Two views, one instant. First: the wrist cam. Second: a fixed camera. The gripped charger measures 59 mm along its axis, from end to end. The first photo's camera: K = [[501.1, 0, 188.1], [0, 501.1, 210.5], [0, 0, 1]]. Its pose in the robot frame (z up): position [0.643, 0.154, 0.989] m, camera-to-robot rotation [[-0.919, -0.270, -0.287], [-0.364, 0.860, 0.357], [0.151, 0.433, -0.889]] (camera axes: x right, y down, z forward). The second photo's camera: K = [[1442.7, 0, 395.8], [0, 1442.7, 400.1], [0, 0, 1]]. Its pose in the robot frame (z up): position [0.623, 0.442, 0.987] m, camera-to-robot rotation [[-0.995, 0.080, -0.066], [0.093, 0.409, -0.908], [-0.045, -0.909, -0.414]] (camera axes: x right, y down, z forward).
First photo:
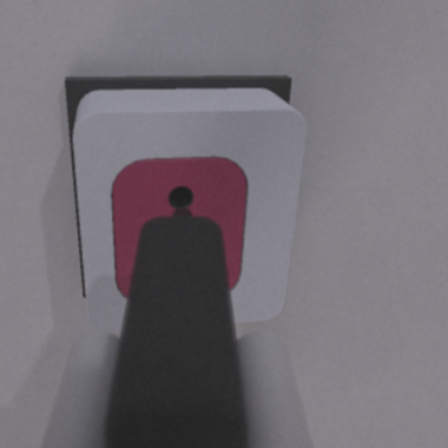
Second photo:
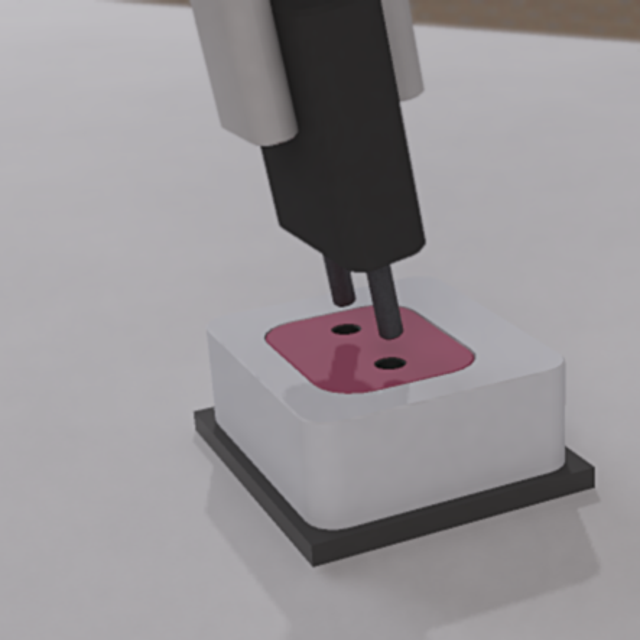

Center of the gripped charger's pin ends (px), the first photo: (182,254)
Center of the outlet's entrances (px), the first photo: (180,235)
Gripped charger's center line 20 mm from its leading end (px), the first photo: (181,309)
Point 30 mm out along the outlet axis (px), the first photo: (203,316)
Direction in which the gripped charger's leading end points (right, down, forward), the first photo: [0.00, -0.43, 0.90]
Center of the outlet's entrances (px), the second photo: (367,345)
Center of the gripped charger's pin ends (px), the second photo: (367,319)
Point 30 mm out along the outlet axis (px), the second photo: (358,184)
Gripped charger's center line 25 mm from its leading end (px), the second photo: (339,187)
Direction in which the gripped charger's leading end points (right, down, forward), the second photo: [0.18, 0.87, 0.46]
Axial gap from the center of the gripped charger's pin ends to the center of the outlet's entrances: 6 mm
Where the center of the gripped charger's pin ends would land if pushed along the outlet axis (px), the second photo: (369,348)
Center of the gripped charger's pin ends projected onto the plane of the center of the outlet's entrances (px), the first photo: (179,241)
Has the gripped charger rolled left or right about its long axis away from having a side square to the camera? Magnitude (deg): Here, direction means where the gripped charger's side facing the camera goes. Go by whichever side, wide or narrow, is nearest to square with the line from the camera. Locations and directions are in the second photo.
Right, 21.4 degrees
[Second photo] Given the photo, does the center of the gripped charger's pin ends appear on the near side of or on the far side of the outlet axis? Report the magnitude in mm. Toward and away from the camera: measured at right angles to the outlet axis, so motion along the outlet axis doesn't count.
Near side, 1 mm
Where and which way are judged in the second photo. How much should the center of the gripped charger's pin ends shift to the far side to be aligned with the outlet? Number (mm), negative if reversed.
1
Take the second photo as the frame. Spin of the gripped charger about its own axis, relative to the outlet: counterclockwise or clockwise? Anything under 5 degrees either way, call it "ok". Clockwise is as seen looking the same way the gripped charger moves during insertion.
ok
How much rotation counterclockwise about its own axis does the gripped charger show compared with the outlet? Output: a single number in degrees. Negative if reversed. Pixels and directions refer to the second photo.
1.2
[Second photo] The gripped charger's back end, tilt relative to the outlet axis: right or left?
Left
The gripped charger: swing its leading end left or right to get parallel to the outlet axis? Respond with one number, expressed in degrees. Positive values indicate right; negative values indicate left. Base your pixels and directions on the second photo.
-8.0
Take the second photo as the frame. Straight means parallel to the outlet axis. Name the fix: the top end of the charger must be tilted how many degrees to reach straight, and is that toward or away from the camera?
3.4 degrees away from the camera
